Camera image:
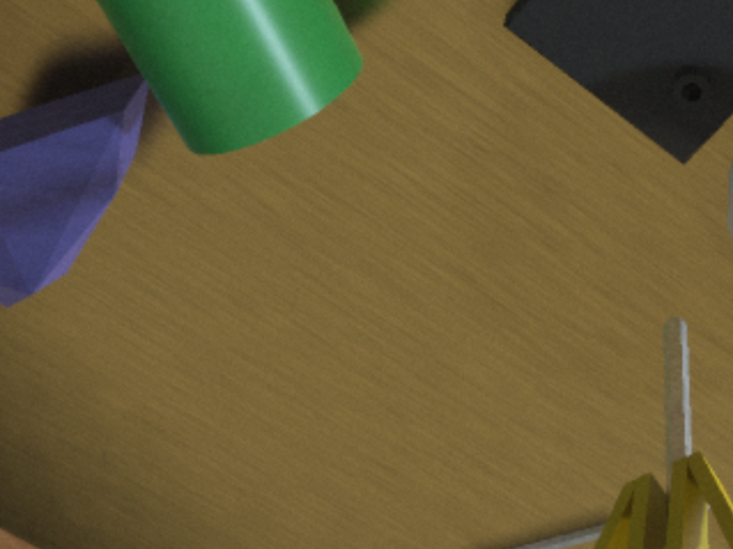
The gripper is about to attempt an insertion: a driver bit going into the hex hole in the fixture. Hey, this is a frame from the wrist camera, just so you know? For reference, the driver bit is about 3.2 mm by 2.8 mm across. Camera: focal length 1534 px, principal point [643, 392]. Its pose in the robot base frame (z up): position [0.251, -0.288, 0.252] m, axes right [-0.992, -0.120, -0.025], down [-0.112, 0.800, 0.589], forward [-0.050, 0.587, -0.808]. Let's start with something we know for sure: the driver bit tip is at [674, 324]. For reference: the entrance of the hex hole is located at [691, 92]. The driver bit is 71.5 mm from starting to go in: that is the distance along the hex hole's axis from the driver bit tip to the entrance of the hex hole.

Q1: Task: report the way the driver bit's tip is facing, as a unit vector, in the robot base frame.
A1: [0.04, -0.09, -1.00]

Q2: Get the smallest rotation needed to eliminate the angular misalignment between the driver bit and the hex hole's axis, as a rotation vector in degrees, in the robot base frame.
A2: [5, 2, 0]

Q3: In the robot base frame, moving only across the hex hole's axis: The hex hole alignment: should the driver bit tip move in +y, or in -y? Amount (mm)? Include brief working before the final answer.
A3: Move right ≈ 2.3 mm, along [-0.99, -0.13, 0.00]
Move away from the camera ≈ -0.2 mm, along [-0.13, 0.99, 0.00]
y: 2.3 × -0.13 + -0.2 × 0.99 = -0.5 mm
=> -y, 0.5 mm

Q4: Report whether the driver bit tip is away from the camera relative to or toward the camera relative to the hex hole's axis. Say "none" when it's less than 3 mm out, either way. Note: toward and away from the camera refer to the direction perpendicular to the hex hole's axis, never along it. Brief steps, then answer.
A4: Tip at [674, 324], hex hole at [691, 92]
Gap along the axis ≈ 71.5 mm
Pushed straight in, it lands at [678, 93]
Its miss has a component of 0.9 px away from the camera
Scale that way ≈ 5.4 px/mm
Offset = 0.9 / 5.4 = 0.2 mm
=> none

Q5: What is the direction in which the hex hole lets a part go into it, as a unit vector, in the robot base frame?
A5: [0.00, 0.00, -1.00]

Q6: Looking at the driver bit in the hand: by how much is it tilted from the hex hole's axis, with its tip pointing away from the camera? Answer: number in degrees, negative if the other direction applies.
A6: -5

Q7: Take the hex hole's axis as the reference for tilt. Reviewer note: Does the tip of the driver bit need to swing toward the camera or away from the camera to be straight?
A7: The tip needs to swing 5° away from the camera.

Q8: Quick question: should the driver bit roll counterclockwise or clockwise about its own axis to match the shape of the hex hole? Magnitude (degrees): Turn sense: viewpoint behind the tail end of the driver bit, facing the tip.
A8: Unclear from this view: probably between 1 deg counterclockwise and 33 deg counterclockwise. I'd look again from closer, or from another side.

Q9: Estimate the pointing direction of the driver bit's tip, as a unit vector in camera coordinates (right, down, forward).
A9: [0.00, -0.66, 0.75]

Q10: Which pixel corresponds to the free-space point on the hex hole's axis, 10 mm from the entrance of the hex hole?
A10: [691, 118]

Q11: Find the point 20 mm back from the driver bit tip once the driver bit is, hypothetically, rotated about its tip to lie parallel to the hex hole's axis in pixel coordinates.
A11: [673, 414]

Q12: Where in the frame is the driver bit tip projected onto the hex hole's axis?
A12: [691, 323]
